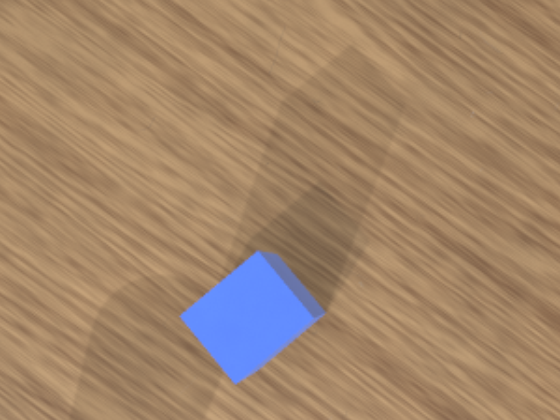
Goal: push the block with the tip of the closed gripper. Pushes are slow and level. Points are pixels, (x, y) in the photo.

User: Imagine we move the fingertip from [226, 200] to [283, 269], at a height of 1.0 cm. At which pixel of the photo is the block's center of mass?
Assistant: [257, 314]

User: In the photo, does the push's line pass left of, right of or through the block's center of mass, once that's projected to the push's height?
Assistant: Right of it

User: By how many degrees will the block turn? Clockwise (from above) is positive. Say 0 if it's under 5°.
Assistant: 43
